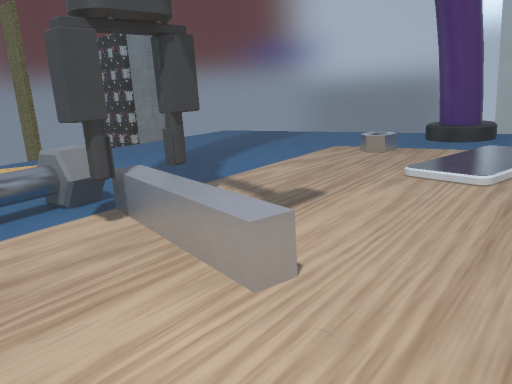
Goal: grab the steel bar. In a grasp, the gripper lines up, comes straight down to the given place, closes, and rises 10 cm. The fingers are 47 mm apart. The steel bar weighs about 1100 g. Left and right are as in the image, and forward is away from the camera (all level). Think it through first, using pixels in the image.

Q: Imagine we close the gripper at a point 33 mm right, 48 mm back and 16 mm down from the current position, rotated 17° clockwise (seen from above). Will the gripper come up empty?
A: Open fingertips: (140, 216) and (215, 201)
Their height above the table: 16 mm
Way in: clear.
The fingers overlap it by 15 mm from their tips.
Width at the pads: 23 mm
Once gripped, the pads press on it about 5° from head-on.
Weight: about 1100 g
Center of mass: (180, 209), 1 mm horizontally from the middle of where it's gripped
The pads can hold that.
Answer: No.
